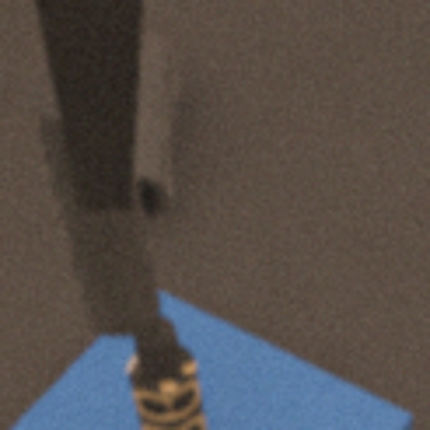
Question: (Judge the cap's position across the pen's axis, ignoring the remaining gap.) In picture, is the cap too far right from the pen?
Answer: No
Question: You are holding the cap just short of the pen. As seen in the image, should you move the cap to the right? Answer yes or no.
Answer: Yes
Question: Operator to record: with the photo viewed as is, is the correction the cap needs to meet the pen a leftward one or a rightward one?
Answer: Rightward
